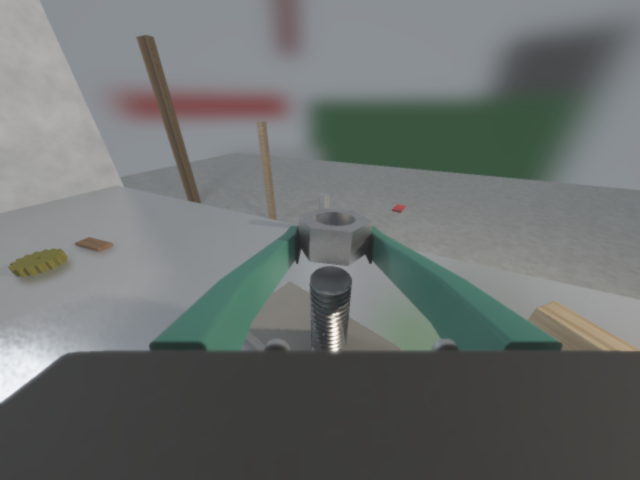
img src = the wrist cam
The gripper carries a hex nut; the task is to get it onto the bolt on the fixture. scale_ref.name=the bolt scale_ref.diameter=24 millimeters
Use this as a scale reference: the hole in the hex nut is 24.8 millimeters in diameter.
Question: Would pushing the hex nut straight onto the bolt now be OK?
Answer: Not yet. Swing the hex nut's upper end 6.1° towards the camera, pivoting on its bottom. Move the hex nut 24.3 mm towards the camera. Then push it straight on.
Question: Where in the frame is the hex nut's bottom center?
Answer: (332, 248)
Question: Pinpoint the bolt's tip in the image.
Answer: (330, 278)
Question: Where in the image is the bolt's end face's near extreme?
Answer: (330, 292)
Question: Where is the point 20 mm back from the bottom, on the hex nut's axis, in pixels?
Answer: (334, 218)
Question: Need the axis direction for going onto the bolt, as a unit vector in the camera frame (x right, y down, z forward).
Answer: [0.00, 0.86, 0.51]
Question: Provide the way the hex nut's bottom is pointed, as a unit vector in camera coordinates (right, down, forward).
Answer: [-0.04, 0.91, 0.42]
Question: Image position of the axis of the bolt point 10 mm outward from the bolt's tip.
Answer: (331, 263)
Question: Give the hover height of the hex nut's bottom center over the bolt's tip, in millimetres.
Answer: 3.3 mm
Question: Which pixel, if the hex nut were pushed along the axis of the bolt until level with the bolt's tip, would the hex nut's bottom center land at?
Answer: (332, 253)
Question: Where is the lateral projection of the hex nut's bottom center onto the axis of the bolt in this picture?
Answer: (331, 273)
